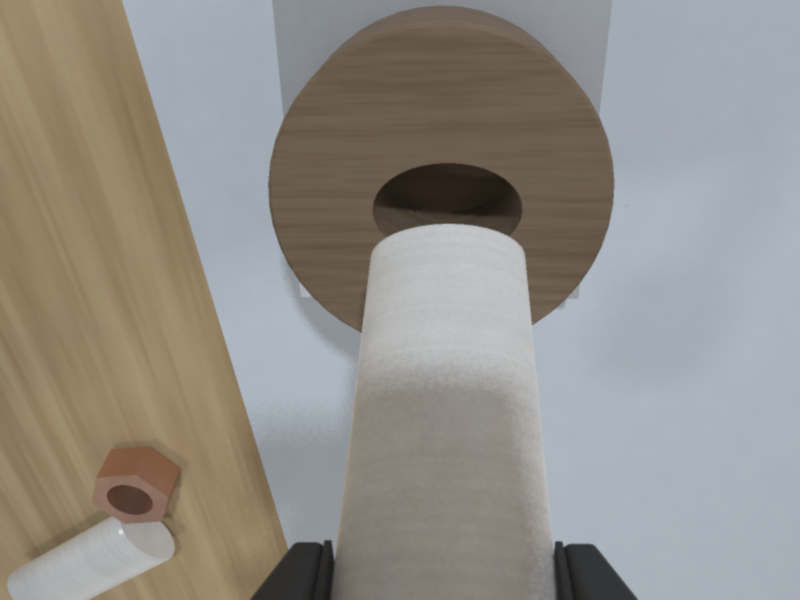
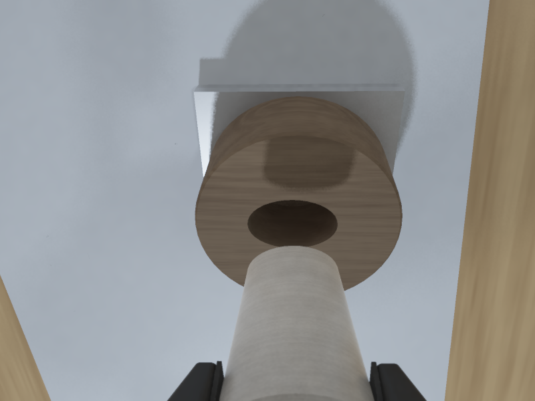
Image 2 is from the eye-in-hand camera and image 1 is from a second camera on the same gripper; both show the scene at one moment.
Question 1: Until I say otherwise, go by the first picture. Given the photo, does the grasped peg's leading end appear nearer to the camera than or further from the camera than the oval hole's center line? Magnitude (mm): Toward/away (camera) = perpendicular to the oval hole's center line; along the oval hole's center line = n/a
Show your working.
The first picture: tip at (447, 256), oval hole at (447, 211)
The second picture: tip at (292, 270), oval hole at (292, 224)
Let g be the gap along the axis, d the offset away from the first picture's camera, and s the offset to the right in the first picture
s ≈ -0.2 mm
In the first picture it looks 10.3 mm out along the axis: 0.35 g + 0.94 d = 10.3
In the second picture it looks 18.2 mm out along the axis: 0.59 g - 0.81 d + 0.03 s = 18.2
Solving: g = 30.4 mm, d = -0.4 mm
Answer: nearer, 0.4 mm
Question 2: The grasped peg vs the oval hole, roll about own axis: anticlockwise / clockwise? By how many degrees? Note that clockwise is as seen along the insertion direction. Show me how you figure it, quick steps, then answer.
Across its tip, its midline runs from (377, 256) to (518, 255)
Matched to the oval hole, that would run from (377, 255) to (518, 256)
So it's rolled about 2° anticlockwise
Answer: anticlockwise, 2°
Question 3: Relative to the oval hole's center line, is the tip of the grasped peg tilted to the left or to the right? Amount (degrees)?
right, 1°
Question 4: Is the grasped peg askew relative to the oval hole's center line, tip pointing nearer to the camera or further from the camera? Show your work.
If it were straight, the grasped peg would be seen about 24° from end-on
It's seen about 44° from end-on
Its rear end leans 44 - 24 = 20° further from the camera, so its tip points nearer to the camera
Answer: nearer
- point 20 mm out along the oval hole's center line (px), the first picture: (447, 240)
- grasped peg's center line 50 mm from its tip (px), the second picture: (294, 337)
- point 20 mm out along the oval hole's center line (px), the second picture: (292, 253)
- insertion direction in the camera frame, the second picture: [0.05, -0.55, 0.83]
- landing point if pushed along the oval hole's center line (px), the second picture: (292, 225)
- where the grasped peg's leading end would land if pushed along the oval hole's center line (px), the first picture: (446, 209)
